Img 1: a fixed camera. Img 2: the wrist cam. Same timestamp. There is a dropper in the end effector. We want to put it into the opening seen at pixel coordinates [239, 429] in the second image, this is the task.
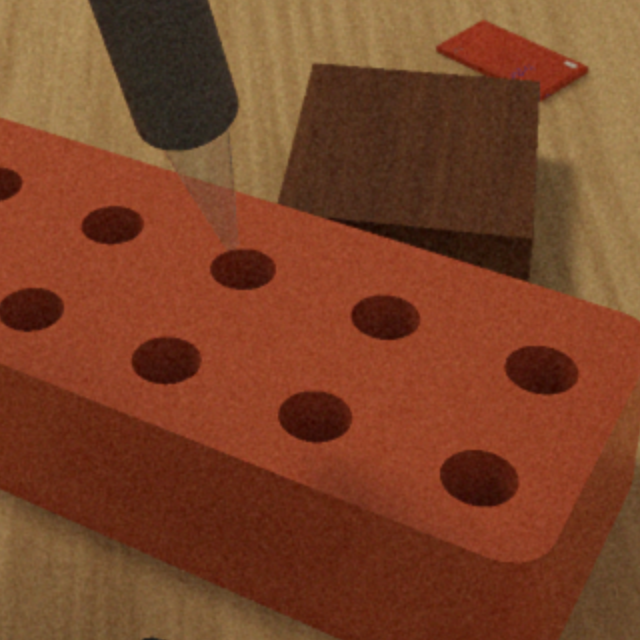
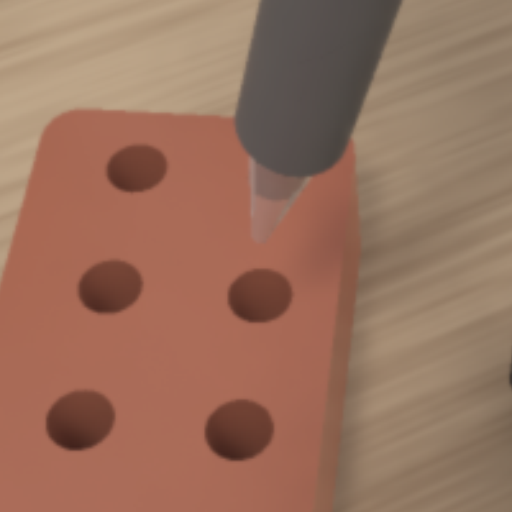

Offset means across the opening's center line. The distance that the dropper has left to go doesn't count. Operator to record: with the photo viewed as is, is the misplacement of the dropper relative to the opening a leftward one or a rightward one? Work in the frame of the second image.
Rightward

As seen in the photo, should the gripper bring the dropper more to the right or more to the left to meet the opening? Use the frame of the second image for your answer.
It should bring it more to the left.

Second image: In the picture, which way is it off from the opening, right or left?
right

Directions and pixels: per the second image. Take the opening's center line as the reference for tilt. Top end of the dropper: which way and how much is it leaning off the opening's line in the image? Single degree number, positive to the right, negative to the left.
13°

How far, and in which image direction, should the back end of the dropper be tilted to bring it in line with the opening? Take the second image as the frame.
13° to the left

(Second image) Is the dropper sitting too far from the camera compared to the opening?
Yes

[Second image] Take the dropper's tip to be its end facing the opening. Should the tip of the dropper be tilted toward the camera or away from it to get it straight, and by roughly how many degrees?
Toward the camera, 10°
